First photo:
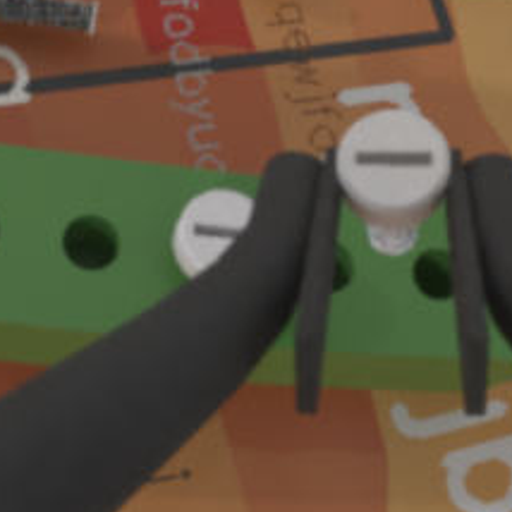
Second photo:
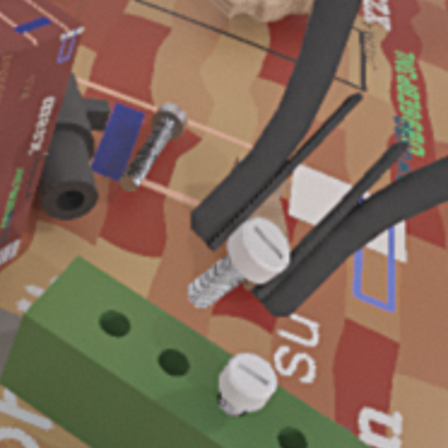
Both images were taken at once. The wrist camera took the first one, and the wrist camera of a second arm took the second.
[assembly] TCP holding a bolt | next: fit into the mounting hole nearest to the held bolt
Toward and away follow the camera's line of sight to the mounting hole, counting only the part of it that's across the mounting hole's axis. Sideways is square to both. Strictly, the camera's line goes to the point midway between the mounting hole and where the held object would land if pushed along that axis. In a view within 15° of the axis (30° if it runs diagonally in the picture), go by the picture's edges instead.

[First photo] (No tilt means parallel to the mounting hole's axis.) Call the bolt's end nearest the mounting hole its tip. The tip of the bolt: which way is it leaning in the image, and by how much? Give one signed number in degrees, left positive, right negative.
-18°
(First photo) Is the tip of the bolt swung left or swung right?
It's swung right.
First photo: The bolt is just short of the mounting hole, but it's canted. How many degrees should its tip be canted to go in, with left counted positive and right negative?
+18°
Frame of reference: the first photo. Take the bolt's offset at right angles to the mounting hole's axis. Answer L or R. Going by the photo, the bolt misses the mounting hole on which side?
R
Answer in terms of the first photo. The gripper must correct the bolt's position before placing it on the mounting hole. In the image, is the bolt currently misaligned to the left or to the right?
To the right
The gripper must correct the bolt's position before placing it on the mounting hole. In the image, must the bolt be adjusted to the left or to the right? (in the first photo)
To the left
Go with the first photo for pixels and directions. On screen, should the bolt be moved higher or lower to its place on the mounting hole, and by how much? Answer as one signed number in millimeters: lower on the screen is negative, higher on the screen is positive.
+1 mm
